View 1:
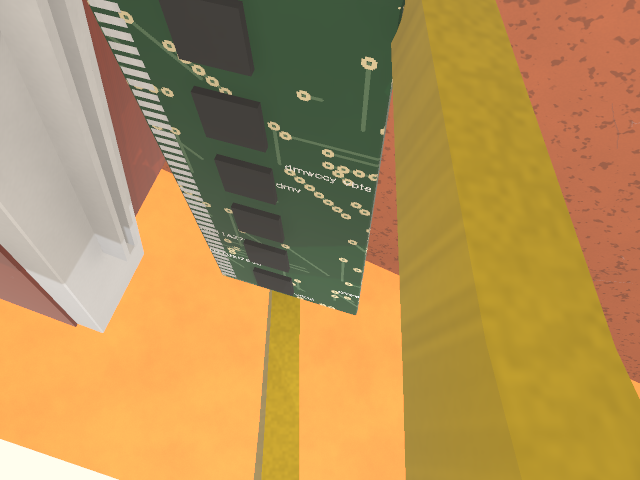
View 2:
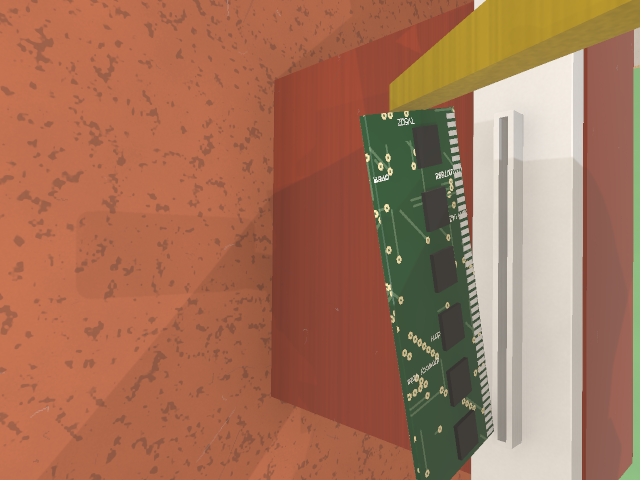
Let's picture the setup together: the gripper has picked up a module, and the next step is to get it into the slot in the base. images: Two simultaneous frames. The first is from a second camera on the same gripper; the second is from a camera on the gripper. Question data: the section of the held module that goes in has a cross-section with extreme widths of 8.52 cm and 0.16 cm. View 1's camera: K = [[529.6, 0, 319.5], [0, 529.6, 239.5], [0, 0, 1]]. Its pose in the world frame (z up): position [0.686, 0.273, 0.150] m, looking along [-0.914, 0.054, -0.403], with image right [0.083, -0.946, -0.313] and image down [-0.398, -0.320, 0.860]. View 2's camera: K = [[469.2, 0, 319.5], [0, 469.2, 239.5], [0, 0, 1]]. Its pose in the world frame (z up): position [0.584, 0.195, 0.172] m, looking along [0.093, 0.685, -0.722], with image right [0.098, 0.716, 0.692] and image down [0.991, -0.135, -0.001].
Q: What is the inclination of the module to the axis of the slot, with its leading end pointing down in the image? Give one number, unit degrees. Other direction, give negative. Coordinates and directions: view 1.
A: 6.1
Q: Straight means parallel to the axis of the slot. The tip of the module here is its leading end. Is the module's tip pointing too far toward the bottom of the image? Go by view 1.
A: Yes
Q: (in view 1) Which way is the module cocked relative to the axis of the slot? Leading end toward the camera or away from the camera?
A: Away
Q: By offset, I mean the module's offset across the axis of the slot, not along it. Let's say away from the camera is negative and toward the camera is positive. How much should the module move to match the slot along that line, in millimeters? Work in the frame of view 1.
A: +1.5 mm
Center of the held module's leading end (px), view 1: x=176, y=175
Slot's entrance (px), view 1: x=105, y=162
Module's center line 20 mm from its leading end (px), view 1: x=290, y=207
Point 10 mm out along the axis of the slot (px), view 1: x=164, y=186
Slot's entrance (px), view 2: x=502, y=278
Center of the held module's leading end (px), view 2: x=472, y=278
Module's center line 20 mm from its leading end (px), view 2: x=429, y=303
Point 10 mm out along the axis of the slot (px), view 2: x=484, y=280
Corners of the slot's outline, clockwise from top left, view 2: x=499, y=122, x=507, y=120, x=506, y=437, x=497, y=435
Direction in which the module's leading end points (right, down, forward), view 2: [0.71, -0.24, 0.67]
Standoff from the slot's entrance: 10.8 mm
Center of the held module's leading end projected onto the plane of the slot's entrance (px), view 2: x=492, y=276
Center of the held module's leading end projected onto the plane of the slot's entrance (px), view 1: x=114, y=150
